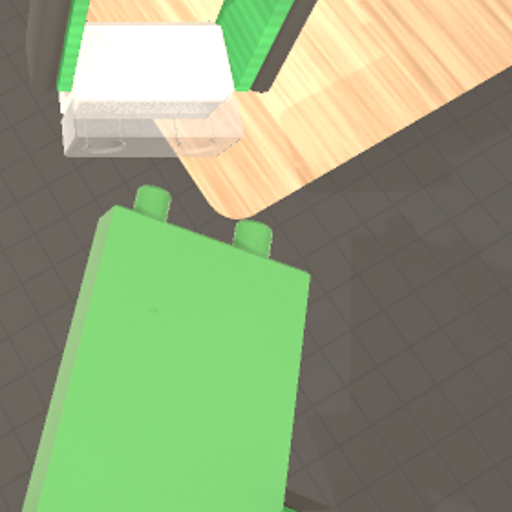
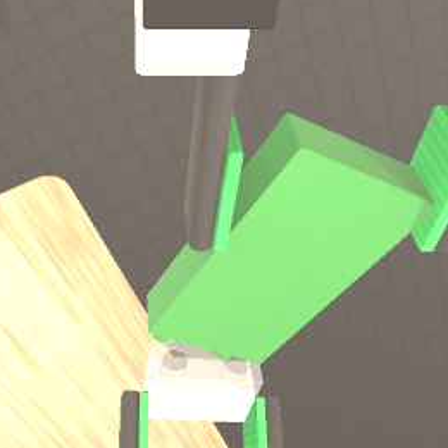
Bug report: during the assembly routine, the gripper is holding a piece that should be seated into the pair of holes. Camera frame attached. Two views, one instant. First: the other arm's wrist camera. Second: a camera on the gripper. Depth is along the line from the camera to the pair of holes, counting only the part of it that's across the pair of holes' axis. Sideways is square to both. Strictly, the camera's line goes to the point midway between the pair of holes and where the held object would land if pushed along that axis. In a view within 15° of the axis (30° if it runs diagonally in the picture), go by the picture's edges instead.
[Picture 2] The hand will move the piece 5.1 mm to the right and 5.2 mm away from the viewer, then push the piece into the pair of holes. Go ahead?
No. Tilt the piece's back end 19° to the left and 7° toward the viewer, pivoting on its tip. Then make that move, and push it straight in.
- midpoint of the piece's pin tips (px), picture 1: (204, 207)
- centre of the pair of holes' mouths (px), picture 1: (150, 147)
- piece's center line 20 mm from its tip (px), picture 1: (181, 325)
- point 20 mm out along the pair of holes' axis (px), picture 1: (167, 259)
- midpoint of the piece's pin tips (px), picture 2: (190, 344)
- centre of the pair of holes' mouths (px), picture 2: (206, 359)
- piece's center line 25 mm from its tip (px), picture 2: (244, 286)
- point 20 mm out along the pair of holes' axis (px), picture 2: (220, 315)
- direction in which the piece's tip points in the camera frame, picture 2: [-0.41, 0.64, 0.65]
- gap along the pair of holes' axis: 11.8 mm
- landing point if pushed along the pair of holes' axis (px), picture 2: (183, 369)
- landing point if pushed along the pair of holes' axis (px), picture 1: (192, 141)

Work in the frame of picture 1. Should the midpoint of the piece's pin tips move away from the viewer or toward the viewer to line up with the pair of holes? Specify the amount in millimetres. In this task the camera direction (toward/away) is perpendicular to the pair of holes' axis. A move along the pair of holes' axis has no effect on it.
0.7 mm away

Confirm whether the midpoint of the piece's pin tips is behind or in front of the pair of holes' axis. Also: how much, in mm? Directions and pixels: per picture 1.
0.7 mm in front
